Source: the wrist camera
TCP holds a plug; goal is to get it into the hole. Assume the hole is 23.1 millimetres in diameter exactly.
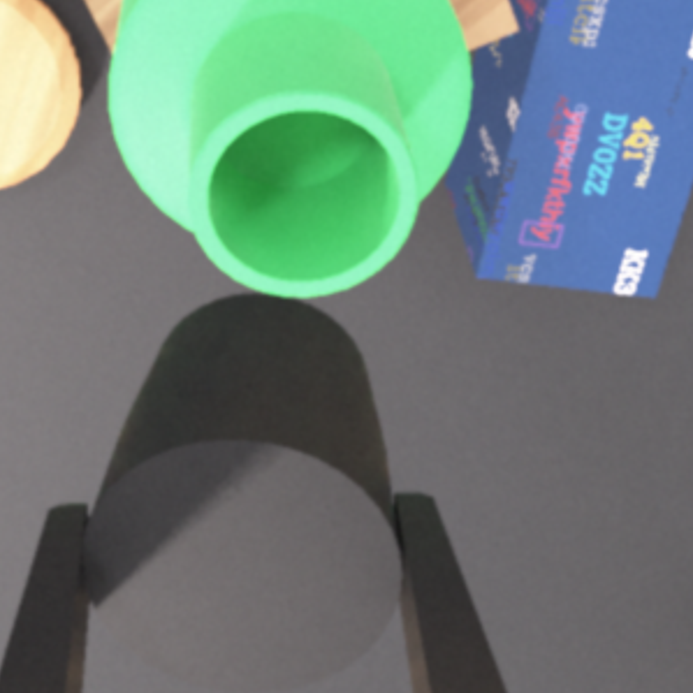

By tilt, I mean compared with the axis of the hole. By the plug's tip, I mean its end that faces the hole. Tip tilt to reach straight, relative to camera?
3° toward the camera.
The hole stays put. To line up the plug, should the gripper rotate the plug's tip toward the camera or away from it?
Rotate the tip 3° toward the camera.
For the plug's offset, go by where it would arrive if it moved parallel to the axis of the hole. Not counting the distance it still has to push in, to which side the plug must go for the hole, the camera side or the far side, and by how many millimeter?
To the far side, 3 mm.
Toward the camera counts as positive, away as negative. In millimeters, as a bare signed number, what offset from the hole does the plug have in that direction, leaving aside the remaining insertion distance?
3
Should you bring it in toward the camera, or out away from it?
Out away from it
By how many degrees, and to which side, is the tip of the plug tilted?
5° to the right
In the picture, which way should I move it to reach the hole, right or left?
right
